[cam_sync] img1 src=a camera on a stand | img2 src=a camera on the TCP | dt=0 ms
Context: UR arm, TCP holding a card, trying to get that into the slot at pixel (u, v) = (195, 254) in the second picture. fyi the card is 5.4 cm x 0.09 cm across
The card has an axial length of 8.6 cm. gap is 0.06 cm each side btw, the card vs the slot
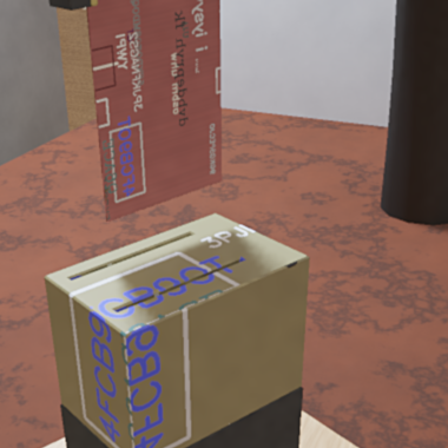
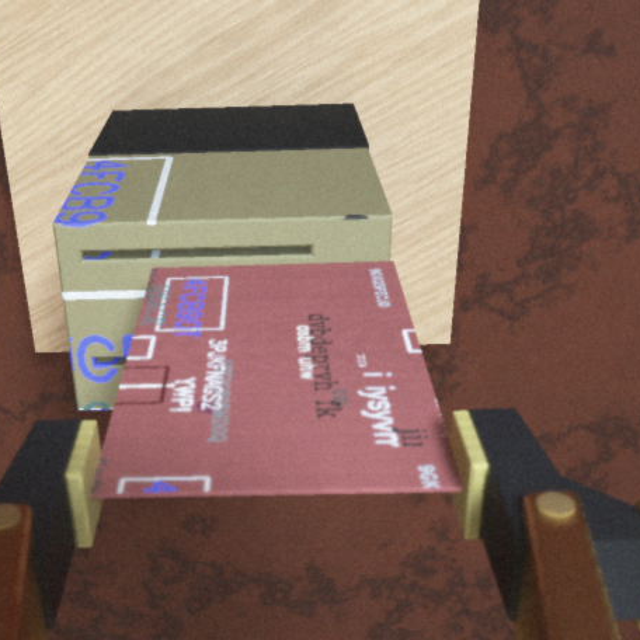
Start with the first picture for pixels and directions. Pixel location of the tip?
(166, 200)
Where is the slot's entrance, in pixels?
(133, 254)
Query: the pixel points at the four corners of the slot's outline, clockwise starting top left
(69, 277), (189, 232), (192, 234), (72, 279)
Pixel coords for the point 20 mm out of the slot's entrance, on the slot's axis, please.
(130, 204)
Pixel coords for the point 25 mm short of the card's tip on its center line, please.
(163, 136)
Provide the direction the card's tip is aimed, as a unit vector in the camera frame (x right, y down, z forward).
[0.08, 0.85, 0.52]
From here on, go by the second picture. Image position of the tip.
(272, 265)
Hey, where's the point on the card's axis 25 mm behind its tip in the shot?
(272, 313)
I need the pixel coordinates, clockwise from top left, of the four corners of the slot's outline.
(82, 252), (309, 247), (309, 255), (83, 260)
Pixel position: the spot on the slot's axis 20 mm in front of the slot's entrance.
(190, 287)
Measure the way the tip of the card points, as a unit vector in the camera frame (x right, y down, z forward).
[0.03, -0.49, 0.87]
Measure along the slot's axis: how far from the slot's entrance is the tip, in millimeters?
15.3 mm
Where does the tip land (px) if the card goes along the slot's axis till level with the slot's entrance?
(271, 241)
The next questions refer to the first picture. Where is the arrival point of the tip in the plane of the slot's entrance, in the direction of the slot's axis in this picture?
(168, 237)
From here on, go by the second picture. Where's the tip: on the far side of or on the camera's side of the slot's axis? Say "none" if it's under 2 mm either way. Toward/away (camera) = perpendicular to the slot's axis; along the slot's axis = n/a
Camera's side
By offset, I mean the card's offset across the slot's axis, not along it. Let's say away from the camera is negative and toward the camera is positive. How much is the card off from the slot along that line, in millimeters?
+4.5 mm
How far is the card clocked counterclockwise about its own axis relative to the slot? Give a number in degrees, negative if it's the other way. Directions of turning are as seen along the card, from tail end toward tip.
0
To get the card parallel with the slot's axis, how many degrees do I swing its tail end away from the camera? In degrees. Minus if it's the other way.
0
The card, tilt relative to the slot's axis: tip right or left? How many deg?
0°
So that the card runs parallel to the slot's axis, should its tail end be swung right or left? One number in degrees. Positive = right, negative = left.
0
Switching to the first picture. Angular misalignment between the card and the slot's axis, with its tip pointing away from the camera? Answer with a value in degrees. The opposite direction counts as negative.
0
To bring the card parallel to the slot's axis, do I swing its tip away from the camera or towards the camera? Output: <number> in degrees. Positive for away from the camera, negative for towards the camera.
0
